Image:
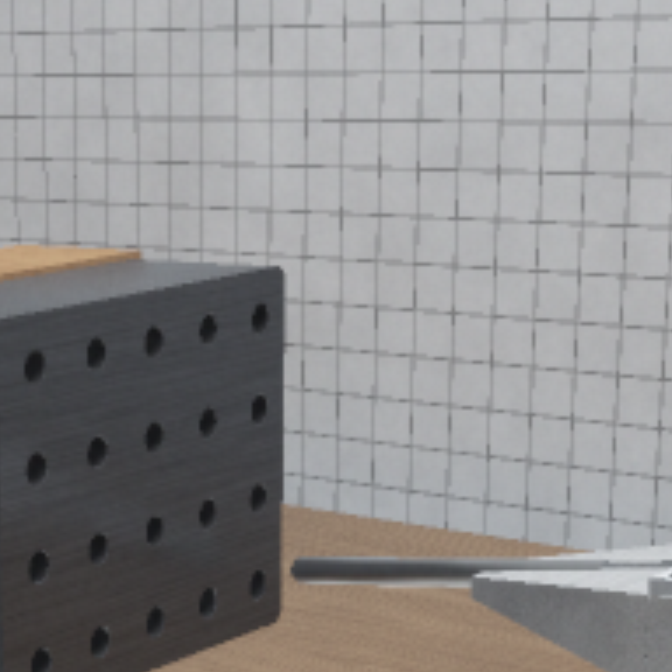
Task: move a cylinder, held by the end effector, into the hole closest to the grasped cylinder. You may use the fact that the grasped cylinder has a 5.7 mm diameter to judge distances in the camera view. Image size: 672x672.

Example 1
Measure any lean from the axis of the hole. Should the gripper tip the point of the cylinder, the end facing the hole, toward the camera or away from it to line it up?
Toward the camera

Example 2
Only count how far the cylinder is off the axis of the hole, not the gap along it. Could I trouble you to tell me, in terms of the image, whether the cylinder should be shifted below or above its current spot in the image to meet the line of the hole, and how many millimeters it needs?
Below, 4.2 mm

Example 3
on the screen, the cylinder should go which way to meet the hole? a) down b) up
a

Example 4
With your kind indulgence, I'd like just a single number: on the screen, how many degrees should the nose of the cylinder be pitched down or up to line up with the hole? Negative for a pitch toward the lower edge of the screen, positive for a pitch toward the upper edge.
+6°

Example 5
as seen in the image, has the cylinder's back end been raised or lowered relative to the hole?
it's been raised.
